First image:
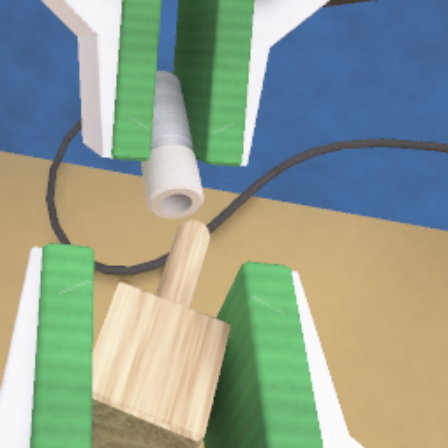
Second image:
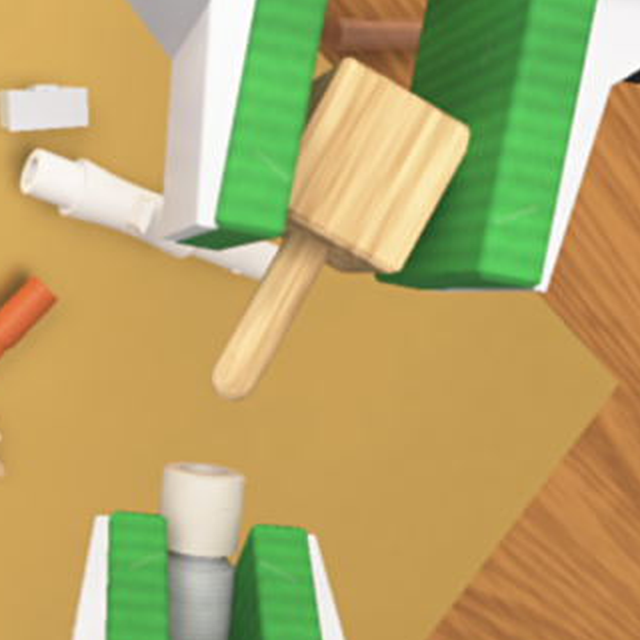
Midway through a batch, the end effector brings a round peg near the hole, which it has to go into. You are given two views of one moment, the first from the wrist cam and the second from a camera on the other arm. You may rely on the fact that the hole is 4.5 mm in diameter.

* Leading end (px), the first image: (196, 224)
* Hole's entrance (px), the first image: (175, 203)
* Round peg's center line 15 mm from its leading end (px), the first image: (166, 322)
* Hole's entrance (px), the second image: (204, 469)
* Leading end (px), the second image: (223, 398)
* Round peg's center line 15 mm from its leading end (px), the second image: (304, 250)
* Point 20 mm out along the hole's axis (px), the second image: (224, 262)
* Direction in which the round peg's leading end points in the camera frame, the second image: [-0.48, 0.88, 0.02]
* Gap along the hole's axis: 8 mm
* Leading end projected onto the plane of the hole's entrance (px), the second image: (214, 481)
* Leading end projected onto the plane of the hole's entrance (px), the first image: (187, 176)

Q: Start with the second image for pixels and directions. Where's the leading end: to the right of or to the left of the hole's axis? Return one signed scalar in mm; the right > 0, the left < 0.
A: 1

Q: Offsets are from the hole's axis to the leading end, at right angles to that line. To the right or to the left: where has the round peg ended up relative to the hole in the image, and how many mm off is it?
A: To the right, 1 mm

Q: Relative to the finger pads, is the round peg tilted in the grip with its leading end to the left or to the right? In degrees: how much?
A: 18° left

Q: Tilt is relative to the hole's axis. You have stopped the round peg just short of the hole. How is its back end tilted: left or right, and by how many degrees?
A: Right, 23°

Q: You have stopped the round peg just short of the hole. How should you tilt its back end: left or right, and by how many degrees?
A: Left, 23°

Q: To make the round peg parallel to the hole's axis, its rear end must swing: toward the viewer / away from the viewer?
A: Toward

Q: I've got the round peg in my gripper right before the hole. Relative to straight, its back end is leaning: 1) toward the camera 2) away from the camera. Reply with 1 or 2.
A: 2

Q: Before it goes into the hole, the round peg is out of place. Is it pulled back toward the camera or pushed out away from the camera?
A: Pulled back

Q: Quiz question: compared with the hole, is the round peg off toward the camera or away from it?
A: Toward it

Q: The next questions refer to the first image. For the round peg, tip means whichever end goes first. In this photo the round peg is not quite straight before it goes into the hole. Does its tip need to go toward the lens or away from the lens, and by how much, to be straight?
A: Toward the lens, 9°
